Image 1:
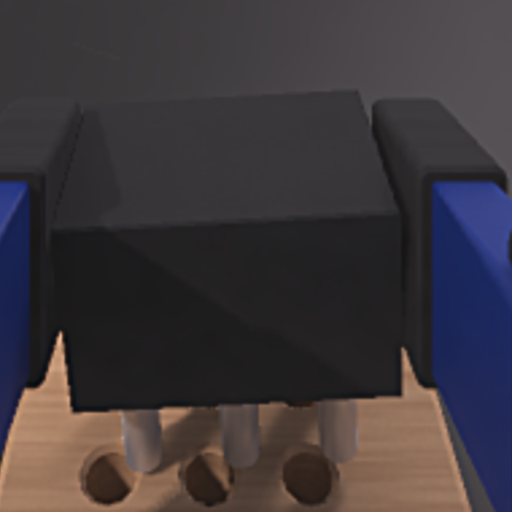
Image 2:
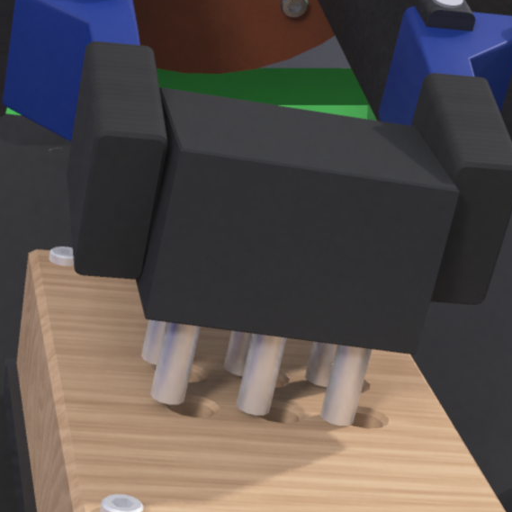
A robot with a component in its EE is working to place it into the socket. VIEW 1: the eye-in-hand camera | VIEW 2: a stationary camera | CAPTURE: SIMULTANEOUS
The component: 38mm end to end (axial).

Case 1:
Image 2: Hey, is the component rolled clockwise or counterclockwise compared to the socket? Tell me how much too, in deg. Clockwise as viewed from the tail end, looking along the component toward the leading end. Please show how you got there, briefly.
Across its leading end, its midline runs from (150, 375) to (339, 399)
Matched to the socket, that would run from (150, 375) to (339, 399)
So it's rolled about 0°
So: 0 deg

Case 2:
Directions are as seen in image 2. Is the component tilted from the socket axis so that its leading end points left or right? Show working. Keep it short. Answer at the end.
Leading end at (246, 387)
30 mm back along its center line: (292, 189)
If it were straight, that would be at (276, 183)
The difference has a component of 16.4 px right
At about 7.45 px/mm, that's 16.4 / 7.45 = 2.2 mm
Its tail end leans asin(2.2 / 30) = 4° that way, so its leading end points left
So: Left

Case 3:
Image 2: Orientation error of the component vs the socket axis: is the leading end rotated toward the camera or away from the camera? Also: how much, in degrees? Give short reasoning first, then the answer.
Leading end at (246, 387)
30 mm back along its center line: (292, 189)
If it were straight, that would be at (276, 183)
The difference has a component of 2.3 px toward the camera
At about 2.13 px/mm, that's 2.3 / 2.13 = 1.1 mm
Its tail end leans asin(1.1 / 30) = 2° that way, so its leading end points away from the camera
So: Away, 2 deg

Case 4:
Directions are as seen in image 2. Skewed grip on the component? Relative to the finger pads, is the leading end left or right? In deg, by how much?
Left, 4 deg

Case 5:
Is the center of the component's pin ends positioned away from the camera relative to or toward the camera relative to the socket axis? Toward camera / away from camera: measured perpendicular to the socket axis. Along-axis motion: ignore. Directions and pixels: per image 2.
Toward
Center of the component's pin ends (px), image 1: (239, 405)
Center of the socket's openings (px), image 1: (209, 425)
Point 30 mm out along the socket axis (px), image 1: (209, 233)
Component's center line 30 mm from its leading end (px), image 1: (226, 205)
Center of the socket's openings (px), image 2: (270, 394)
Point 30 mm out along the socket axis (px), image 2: (301, 192)
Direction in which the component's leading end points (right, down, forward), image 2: [-0.19, 0.90, 0.38]
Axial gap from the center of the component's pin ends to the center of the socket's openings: 1.4 mm
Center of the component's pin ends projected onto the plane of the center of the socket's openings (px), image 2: (244, 396)
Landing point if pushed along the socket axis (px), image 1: (239, 413)

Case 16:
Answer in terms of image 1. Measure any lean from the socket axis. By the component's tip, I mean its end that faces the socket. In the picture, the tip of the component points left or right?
right

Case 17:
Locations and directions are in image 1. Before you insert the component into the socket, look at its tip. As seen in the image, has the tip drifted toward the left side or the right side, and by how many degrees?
The right side, 4 degrees
